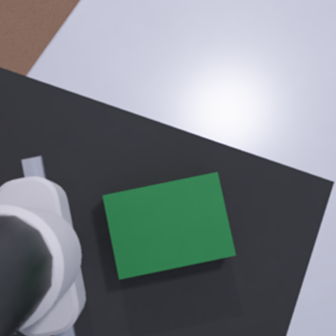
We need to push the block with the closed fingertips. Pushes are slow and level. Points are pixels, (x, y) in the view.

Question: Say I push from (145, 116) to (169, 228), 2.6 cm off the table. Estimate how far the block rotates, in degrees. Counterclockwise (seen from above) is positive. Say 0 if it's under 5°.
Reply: 0

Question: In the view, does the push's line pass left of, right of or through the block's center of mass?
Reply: Through it

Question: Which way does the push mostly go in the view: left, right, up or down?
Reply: down
